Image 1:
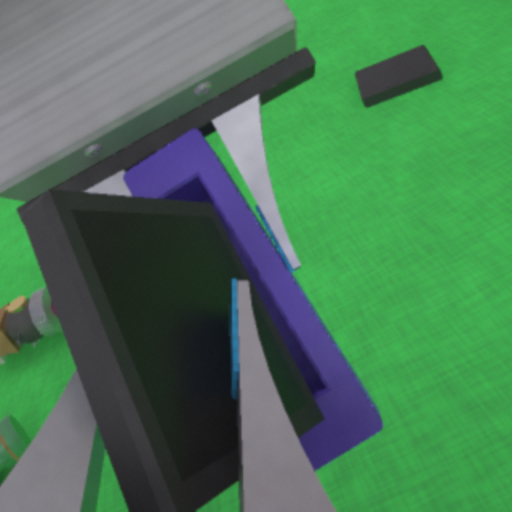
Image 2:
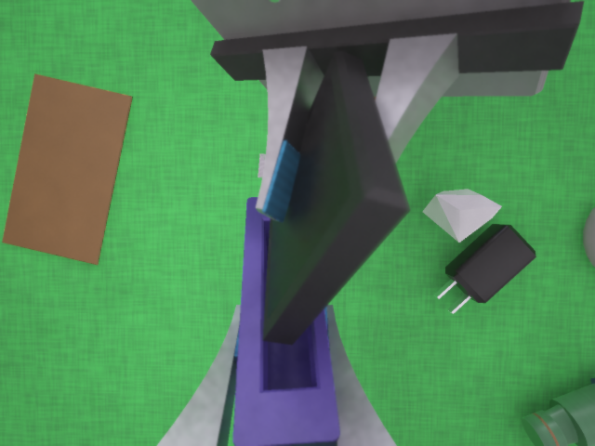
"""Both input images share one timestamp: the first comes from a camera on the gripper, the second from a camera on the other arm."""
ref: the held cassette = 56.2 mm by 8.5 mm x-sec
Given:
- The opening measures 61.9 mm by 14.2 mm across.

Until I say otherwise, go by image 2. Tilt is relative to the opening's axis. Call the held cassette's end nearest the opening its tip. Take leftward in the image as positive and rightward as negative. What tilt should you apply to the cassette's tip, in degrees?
-20°
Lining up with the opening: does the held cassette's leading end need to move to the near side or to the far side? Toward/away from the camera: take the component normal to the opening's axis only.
Near side
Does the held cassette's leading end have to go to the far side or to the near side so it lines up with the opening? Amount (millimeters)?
8 mm to the near side
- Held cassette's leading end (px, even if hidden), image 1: (252, 309)
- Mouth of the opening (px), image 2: (285, 287)
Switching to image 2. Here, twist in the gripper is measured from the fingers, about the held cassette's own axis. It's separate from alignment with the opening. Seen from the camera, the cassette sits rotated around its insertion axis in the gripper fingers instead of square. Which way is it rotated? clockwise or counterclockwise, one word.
counterclockwise
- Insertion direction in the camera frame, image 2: [-0.01, 0.68, 0.74]
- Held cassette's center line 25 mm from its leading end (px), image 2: (306, 212)
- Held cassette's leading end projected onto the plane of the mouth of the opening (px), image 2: (279, 268)
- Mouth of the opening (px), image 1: (232, 287)
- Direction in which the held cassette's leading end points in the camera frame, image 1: [0.54, 0.14, 0.83]
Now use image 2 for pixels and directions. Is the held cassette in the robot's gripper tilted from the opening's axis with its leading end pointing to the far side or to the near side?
Far side
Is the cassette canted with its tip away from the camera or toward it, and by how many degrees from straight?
Tip away from the camera, 2°
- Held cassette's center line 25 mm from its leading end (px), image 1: (197, 322)
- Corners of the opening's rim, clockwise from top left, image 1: (153, 203), (197, 175), (326, 388), (274, 420)
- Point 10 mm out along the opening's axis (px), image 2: (284, 268)
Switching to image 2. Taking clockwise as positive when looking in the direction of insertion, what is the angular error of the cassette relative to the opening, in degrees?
3°
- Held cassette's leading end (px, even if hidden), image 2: (278, 262)
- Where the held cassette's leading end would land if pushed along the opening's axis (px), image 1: (254, 310)
